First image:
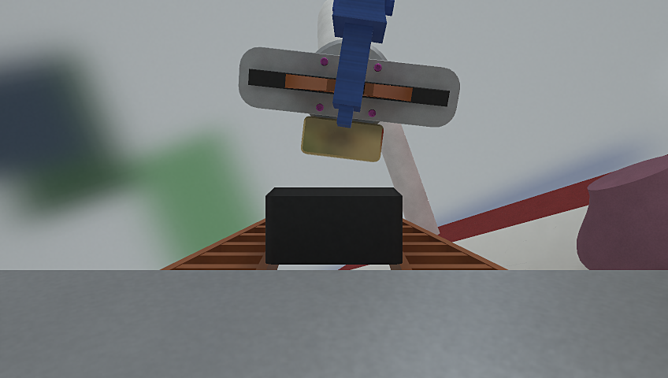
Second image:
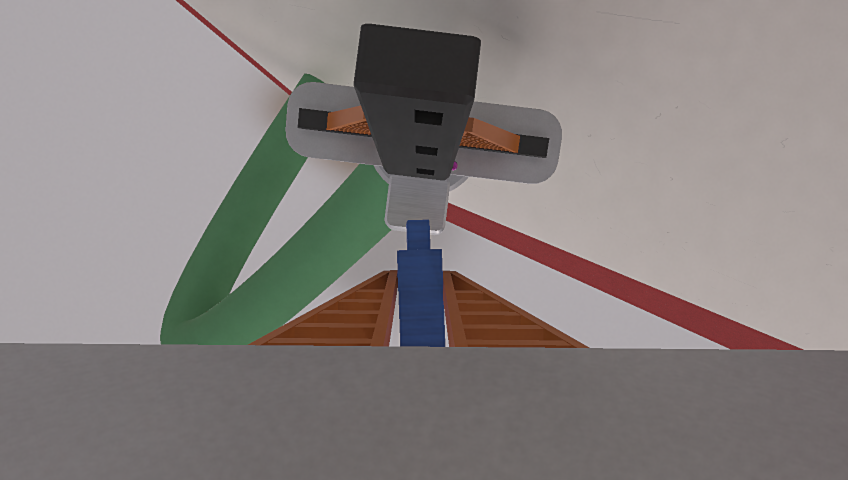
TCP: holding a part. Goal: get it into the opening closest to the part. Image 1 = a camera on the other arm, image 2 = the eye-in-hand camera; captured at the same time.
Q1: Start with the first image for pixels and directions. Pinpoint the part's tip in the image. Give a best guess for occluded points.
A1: (343, 125)
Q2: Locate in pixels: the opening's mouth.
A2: (342, 189)
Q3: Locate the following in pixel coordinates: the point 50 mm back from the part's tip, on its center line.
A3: (362, 8)
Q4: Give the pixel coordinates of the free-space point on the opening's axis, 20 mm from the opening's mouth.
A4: (342, 143)
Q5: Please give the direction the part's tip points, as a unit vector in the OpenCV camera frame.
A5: [-0.16, 0.99, 0.03]
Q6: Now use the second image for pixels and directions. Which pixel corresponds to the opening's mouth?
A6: (428, 118)
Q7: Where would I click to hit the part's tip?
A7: (417, 220)
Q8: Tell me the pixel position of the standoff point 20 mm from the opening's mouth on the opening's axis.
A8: (419, 192)
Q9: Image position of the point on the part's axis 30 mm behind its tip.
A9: (421, 331)
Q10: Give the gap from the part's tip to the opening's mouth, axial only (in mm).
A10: 27.2 mm
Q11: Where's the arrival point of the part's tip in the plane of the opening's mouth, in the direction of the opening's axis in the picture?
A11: (429, 122)
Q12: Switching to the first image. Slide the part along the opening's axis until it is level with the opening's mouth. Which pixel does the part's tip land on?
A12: (343, 189)
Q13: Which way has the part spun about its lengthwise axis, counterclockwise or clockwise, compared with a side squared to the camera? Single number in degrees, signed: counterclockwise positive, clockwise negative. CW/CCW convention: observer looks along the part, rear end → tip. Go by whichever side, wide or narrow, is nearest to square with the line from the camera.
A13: -2.3
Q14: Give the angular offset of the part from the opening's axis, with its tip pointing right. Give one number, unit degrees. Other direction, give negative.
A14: -9.0
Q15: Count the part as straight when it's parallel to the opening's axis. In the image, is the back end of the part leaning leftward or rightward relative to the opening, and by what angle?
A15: Rightward, 9.0°
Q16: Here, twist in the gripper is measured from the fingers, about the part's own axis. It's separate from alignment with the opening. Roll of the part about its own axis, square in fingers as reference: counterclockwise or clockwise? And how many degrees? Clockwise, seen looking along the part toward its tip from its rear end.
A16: Clockwise, 2.4 deg
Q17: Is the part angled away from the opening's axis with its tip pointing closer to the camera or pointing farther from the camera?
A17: Farther
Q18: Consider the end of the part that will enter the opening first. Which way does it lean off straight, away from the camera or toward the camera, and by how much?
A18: Away from the camera, 2.1°
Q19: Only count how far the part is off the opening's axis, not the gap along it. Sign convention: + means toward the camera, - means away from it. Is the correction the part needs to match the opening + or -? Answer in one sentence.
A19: The correction is -.
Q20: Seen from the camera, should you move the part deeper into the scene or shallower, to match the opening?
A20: Deeper
